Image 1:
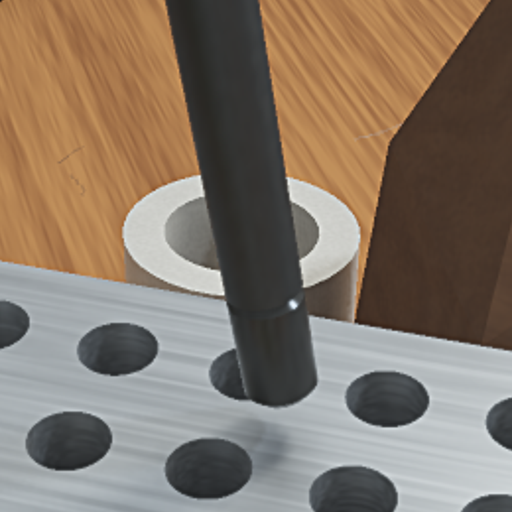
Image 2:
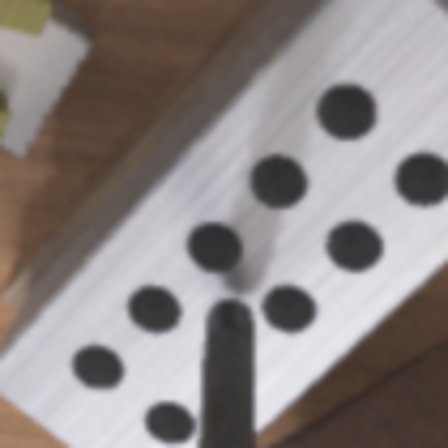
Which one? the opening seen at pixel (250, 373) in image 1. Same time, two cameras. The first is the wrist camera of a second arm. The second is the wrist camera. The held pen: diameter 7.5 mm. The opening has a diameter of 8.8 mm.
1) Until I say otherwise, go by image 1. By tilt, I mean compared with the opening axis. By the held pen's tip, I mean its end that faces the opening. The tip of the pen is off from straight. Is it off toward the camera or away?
toward
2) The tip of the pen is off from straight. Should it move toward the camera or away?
away
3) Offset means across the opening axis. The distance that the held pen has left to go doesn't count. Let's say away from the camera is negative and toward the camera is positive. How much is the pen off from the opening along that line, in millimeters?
+8 mm
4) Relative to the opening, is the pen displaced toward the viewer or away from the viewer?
Toward the viewer
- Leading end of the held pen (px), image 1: (282, 391)
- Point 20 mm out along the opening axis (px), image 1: (247, 208)
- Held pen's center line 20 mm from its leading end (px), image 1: (249, 209)
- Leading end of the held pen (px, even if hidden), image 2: (230, 318)
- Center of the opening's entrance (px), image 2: (289, 309)
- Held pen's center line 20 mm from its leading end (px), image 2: (228, 377)
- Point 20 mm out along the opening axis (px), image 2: (271, 378)
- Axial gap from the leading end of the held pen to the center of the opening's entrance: 4 mm
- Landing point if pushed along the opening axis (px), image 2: (234, 304)
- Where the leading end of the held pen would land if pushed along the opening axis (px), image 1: (282, 423)
